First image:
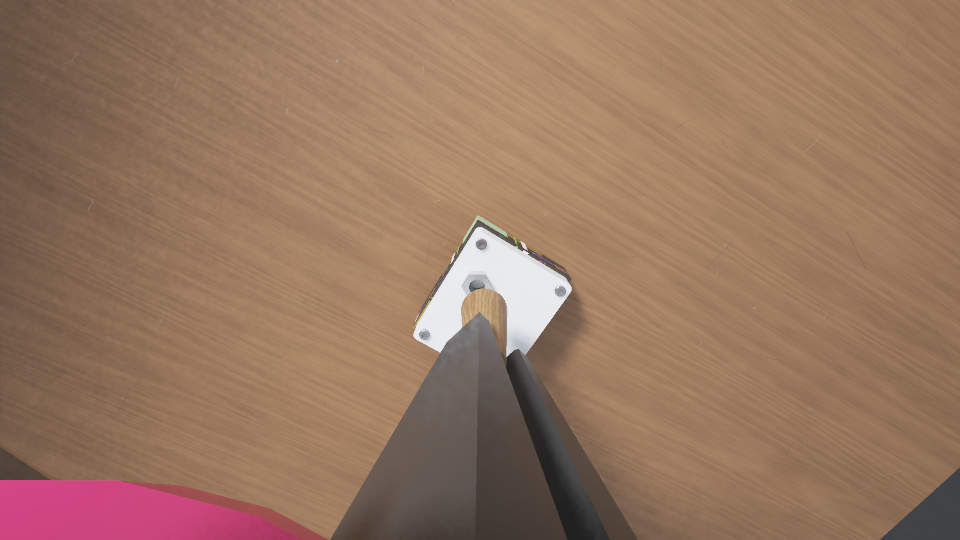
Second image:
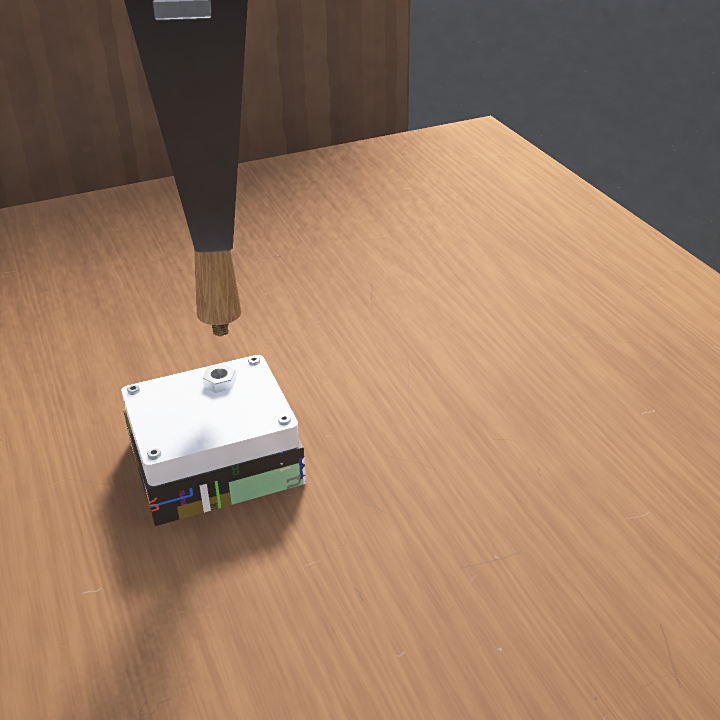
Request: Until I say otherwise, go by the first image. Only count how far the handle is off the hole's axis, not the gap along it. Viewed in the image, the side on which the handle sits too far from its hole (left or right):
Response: Right

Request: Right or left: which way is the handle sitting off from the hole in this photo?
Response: right

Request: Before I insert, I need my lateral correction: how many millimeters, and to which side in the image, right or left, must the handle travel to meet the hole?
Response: 4 mm, left

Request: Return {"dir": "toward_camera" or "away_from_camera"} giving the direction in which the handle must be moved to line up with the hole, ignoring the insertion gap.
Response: {"dir": "away_from_camera"}
